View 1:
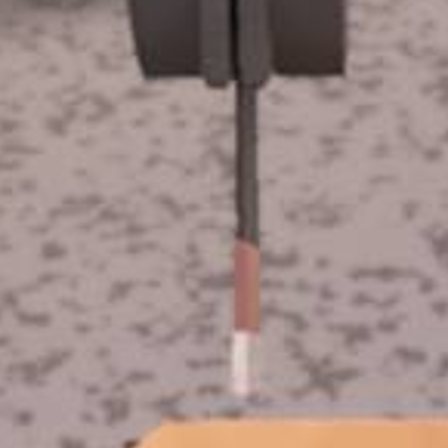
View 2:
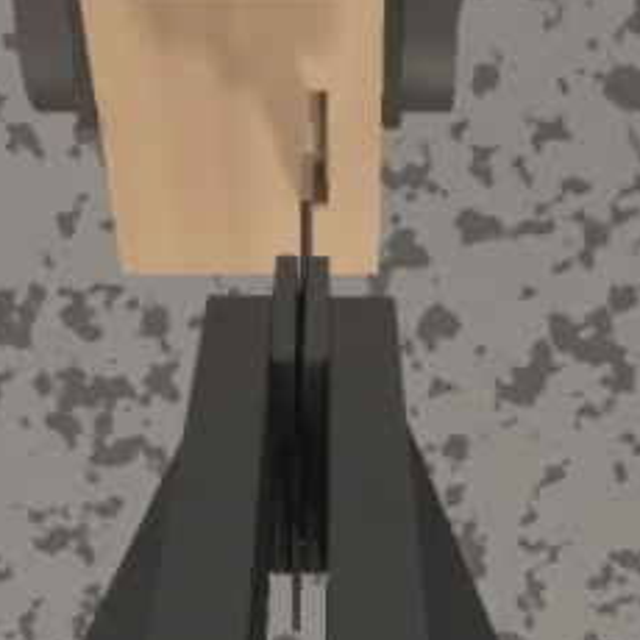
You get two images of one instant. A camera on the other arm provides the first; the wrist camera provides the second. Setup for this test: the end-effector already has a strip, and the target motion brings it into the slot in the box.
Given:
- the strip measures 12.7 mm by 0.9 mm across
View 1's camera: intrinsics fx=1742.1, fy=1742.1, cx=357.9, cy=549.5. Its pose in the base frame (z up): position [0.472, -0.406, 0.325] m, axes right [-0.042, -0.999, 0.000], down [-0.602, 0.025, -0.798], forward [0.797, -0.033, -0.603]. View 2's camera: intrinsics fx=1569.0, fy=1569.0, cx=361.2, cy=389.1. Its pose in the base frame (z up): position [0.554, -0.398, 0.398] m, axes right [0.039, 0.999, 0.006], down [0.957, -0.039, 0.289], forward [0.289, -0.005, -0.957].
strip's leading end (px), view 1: (248, 391)
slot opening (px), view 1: (234, 422)
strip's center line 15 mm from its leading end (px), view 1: (247, 174)
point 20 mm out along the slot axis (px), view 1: (232, 129)
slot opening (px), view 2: (319, 151)
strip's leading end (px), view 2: (308, 180)
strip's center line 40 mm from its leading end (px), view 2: (297, 543)
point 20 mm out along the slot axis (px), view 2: (315, 315)
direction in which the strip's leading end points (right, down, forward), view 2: [0.00, -0.74, 0.67]
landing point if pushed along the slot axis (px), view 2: (309, 164)
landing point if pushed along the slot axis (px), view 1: (248, 421)
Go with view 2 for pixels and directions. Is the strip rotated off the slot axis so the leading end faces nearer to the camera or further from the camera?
further
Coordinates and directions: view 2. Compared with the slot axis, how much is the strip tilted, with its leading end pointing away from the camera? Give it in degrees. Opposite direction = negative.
2
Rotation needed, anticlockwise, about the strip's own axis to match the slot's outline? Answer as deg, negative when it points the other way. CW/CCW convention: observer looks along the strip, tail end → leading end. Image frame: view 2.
1
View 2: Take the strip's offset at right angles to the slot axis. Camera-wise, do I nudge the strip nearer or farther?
nearer
